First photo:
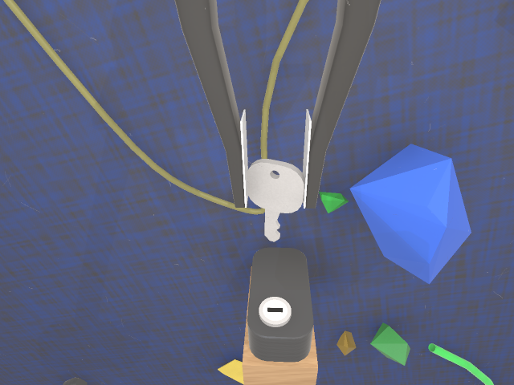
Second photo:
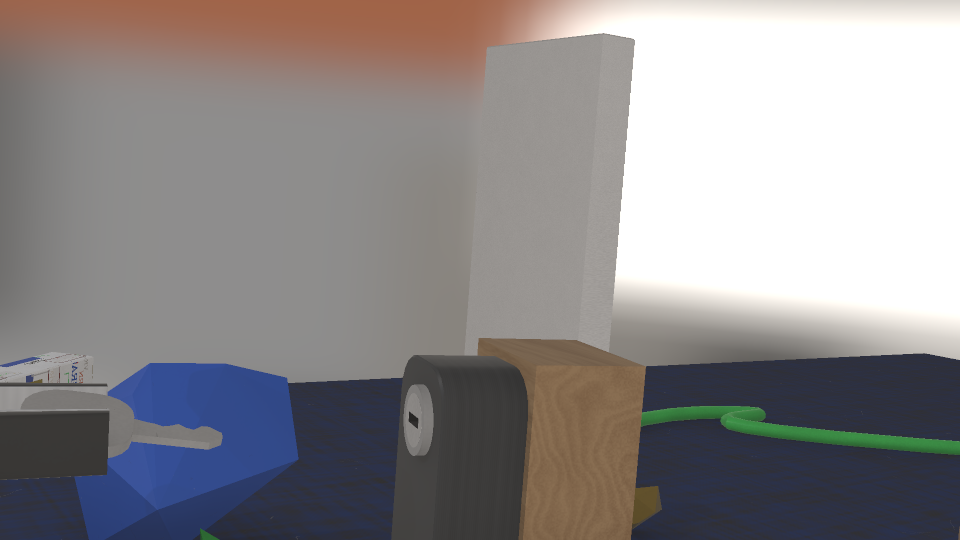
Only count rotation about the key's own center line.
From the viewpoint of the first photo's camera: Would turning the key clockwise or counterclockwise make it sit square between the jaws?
counterclockwise
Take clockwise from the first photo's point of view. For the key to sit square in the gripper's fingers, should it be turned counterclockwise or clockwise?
counterclockwise
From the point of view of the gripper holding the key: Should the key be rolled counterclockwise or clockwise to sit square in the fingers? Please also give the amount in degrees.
counterclockwise, 17 degrees
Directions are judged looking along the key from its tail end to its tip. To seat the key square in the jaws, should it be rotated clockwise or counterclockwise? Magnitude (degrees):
counterclockwise, 17 degrees
